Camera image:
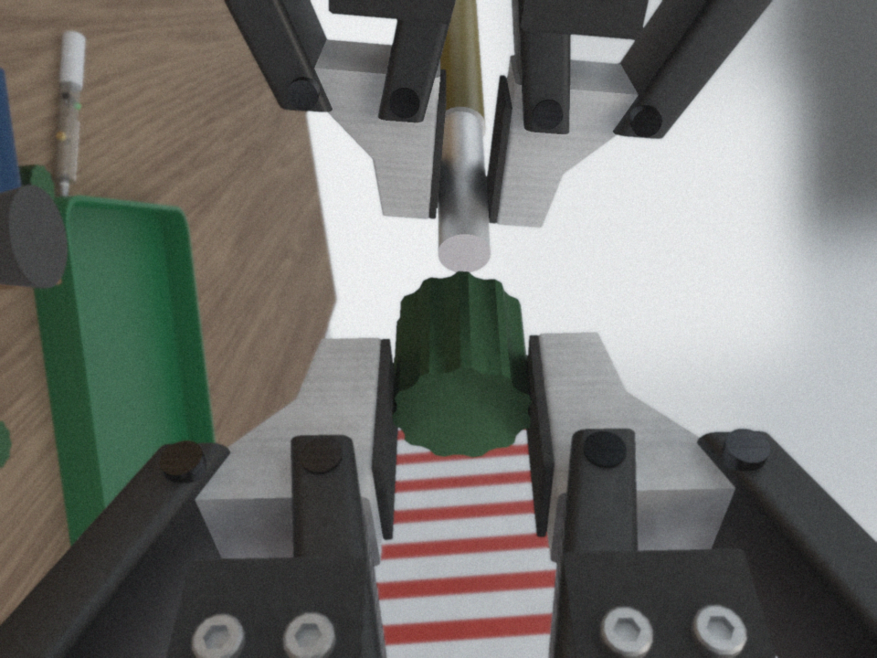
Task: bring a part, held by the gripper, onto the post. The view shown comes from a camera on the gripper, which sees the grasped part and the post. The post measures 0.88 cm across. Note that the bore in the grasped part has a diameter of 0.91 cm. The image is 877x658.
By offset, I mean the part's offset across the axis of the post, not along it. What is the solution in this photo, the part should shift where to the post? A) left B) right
B
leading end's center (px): [459, 319]
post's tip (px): [464, 254]
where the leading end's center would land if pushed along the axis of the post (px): [457, 235]

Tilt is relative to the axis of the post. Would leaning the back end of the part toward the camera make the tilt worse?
Yes

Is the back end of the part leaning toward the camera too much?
Yes
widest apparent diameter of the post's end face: 54 px
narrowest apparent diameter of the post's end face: 39 px

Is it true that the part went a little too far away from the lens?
No

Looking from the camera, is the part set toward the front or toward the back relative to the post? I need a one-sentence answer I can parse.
It is set toward the front.
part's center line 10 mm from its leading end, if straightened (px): [461, 374]
